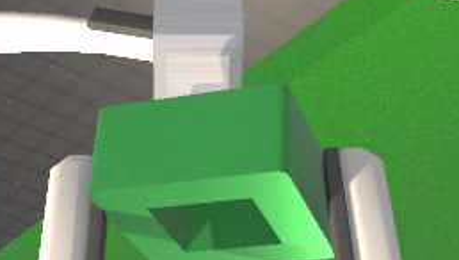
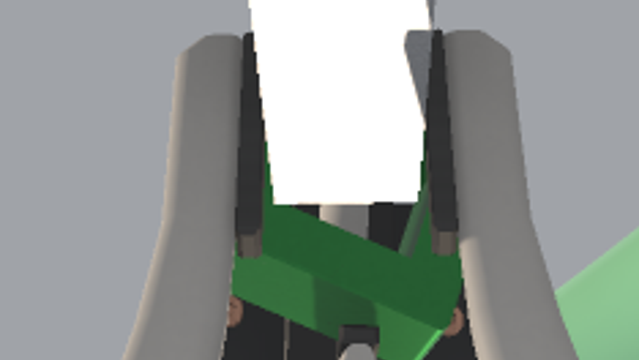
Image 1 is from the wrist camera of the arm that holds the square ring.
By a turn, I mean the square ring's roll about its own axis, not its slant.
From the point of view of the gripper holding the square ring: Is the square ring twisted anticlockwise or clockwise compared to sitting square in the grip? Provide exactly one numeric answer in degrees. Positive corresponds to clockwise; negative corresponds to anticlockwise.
-18
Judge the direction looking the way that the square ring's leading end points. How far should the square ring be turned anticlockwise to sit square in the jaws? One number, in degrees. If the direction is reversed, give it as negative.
-18
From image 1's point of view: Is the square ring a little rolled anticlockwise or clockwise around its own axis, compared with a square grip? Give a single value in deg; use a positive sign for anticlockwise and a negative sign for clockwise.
18
